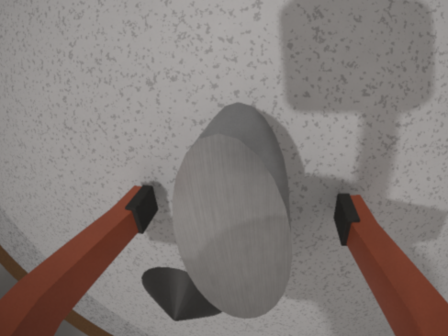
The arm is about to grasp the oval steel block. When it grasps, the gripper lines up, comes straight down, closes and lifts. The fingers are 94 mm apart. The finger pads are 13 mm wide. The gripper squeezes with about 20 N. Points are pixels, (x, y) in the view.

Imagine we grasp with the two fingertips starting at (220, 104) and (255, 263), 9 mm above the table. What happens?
A finger hits the oval steel block on the way in.
